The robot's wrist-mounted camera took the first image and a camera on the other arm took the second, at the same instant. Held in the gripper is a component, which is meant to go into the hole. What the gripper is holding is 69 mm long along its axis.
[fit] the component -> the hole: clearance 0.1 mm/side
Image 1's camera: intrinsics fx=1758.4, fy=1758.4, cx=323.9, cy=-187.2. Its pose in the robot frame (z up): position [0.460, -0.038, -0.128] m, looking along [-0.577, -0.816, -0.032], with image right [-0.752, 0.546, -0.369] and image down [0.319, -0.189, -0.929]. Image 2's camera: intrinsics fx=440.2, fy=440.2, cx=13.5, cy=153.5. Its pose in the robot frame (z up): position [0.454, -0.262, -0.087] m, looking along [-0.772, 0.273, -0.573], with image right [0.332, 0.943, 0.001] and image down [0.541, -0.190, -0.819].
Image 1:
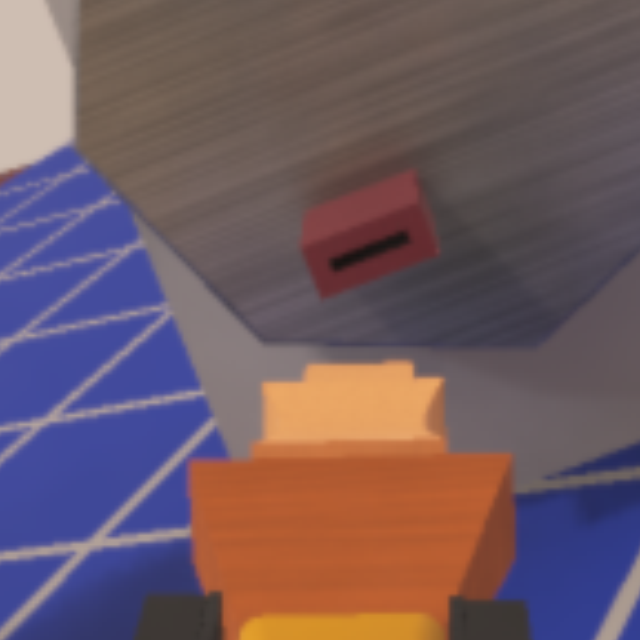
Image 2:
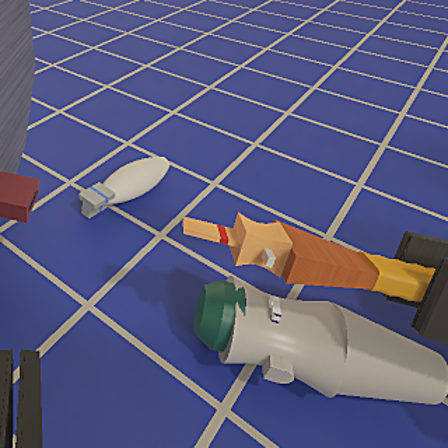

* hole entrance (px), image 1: x=369, y=251
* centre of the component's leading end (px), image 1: x=359, y=371
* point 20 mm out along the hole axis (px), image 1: x=370, y=304
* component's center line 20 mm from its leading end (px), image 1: x=354, y=468
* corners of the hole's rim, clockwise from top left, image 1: x=327, y=259, x=406, y=229, x=411, y=242, x=332, y=273
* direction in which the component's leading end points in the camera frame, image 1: [0.04, -0.08, 1.00]
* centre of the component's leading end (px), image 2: x=183, y=224
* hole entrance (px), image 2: x=33, y=200
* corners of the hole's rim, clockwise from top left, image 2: x=37, y=189, x=37, y=193, x=28, y=212, x=28, y=208
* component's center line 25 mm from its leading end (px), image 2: x=272, y=246
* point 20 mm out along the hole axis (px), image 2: x=91, y=212
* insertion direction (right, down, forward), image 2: [-0.95, -0.18, 0.25]
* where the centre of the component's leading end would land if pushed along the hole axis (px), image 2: x=33, y=193
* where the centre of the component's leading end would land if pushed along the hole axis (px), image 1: x=360, y=228
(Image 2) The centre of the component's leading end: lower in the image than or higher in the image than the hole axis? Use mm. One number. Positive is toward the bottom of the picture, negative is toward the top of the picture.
-2.2
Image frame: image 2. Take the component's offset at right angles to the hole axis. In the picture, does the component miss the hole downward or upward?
It misses upward in the picture.
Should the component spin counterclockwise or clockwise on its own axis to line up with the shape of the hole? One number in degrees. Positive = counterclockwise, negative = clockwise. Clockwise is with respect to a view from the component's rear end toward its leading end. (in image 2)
19
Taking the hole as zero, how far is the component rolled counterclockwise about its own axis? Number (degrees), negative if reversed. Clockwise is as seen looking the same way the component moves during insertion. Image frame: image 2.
-19
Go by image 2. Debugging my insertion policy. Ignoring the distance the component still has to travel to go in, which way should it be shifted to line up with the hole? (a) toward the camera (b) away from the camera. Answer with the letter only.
b
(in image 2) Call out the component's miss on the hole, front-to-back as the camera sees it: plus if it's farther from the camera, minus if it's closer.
-2.0 mm
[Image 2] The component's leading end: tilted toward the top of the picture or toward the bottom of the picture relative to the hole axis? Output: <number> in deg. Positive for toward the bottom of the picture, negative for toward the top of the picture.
-2
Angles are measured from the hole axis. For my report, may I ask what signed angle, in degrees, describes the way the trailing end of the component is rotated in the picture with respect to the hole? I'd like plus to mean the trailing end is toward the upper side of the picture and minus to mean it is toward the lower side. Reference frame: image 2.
-2°
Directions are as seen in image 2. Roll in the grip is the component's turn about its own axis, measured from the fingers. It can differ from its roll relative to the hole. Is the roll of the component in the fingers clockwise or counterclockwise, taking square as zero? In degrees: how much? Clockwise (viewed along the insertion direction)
2° counterclockwise
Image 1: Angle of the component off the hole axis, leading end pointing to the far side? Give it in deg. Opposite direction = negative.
-2
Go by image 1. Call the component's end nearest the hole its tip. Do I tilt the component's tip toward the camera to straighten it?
No.
